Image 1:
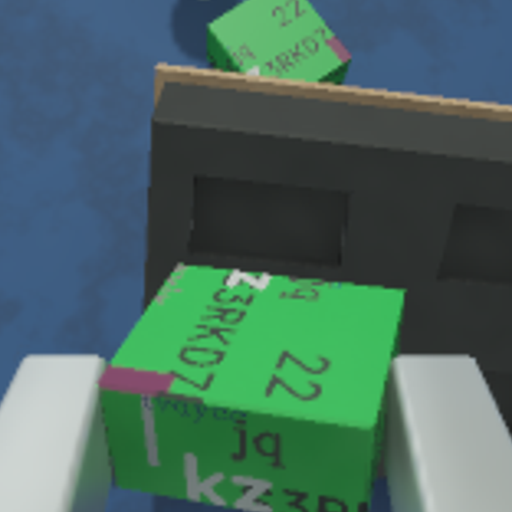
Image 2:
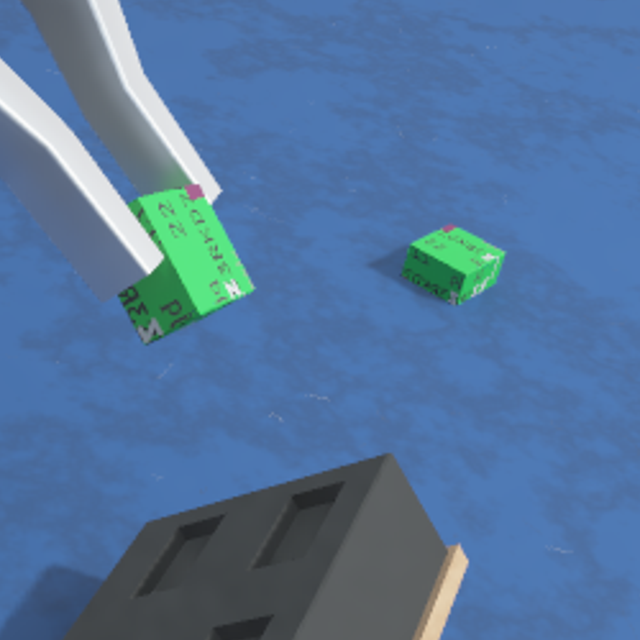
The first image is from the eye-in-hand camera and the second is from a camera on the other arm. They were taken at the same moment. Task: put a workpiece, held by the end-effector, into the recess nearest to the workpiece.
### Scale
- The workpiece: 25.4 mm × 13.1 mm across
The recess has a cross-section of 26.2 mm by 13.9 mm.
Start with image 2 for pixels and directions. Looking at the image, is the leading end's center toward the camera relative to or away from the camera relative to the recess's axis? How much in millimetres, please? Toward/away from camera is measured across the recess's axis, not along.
4 mm toward
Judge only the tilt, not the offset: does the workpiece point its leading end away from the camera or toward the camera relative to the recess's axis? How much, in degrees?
15° toward
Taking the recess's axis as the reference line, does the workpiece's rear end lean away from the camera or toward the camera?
Away
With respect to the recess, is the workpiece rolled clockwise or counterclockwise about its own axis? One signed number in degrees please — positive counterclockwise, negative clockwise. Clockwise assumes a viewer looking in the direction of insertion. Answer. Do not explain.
7
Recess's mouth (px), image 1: (269, 224)
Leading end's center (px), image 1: (288, 326)
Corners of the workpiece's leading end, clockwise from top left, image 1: (179, 262), (405, 288), (394, 387), (186, 358)
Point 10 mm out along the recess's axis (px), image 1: (270, 247)
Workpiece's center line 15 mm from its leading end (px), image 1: (255, 404)
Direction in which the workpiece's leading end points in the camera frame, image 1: [0.25, -0.59, 0.77]
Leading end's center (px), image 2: (201, 317)
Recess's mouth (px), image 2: (297, 524)
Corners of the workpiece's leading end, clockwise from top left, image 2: (144, 346), (200, 315), (255, 289), (202, 319)
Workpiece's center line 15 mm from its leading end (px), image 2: (164, 246)
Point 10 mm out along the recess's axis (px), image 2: (273, 484)
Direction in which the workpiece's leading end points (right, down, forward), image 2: [0.47, 0.88, 0.00]
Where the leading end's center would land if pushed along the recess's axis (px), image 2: (322, 518)
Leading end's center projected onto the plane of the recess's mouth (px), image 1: (276, 188)
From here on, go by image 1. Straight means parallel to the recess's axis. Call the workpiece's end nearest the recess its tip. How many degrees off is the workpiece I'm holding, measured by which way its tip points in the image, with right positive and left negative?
15°
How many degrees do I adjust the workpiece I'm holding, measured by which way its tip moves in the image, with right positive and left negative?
-15°
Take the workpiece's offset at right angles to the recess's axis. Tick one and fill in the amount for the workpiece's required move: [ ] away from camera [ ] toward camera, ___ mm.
Away from camera, 6 mm
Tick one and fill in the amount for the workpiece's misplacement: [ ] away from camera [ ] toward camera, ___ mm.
Toward camera, 6 mm
